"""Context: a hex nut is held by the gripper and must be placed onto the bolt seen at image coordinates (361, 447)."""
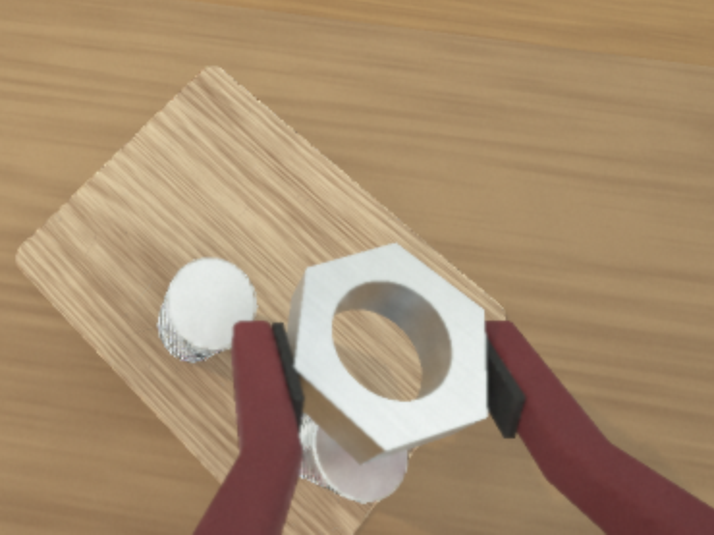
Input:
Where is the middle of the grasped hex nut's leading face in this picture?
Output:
(366, 362)

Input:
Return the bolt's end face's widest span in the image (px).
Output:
104

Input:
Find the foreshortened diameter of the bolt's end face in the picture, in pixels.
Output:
88

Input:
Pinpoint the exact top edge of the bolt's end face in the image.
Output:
(357, 398)

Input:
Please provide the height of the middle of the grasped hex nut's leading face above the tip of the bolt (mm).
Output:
9.2

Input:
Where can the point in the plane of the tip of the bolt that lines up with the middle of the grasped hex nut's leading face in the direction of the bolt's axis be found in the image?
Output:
(353, 364)

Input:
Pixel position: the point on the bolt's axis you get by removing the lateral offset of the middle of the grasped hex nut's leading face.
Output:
(375, 450)

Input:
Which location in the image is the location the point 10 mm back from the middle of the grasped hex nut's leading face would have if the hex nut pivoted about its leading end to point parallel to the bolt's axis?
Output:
(383, 360)

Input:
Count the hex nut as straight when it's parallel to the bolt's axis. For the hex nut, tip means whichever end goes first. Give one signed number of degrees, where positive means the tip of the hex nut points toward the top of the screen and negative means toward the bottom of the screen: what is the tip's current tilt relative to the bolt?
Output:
-12

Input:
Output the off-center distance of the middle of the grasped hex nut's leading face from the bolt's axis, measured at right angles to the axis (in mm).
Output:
15.4
